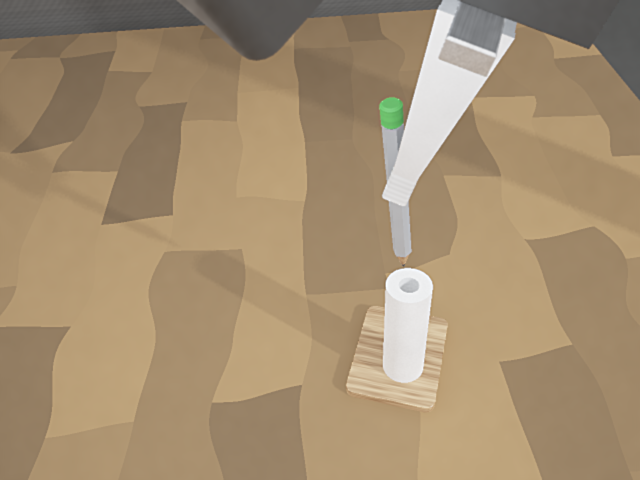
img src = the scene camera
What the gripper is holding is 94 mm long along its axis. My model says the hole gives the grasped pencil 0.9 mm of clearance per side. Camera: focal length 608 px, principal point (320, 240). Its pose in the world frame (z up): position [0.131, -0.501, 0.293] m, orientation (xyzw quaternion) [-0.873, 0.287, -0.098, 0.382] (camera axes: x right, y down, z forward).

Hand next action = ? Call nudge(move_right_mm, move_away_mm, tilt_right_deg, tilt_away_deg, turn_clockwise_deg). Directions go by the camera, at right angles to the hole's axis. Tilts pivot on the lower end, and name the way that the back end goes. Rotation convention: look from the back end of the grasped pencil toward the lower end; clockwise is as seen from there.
nudge(3.3, -0.7, 5, 6, 0)
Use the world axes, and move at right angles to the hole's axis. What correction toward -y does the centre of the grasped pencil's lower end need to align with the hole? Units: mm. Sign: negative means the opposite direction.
2.8
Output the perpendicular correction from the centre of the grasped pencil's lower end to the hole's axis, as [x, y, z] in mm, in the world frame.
[1.9, -2.8, 0.0]
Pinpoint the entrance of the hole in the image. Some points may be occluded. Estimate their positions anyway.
(409, 285)
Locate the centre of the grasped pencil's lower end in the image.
(403, 266)
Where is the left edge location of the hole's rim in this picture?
(398, 284)
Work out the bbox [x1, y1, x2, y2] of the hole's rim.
[398, 277, 419, 293]
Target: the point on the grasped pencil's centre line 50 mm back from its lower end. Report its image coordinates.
(397, 190)
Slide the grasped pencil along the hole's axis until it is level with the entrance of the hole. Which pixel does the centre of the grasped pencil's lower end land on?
(402, 283)
